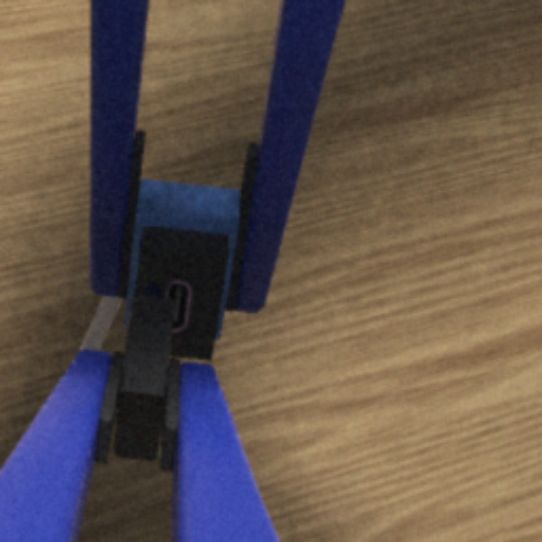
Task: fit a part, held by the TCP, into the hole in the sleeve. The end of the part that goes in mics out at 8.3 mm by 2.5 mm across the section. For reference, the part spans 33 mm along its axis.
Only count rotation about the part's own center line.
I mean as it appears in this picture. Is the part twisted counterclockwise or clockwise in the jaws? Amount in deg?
0.0°
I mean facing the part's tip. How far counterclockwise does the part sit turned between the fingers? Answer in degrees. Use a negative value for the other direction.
0.0
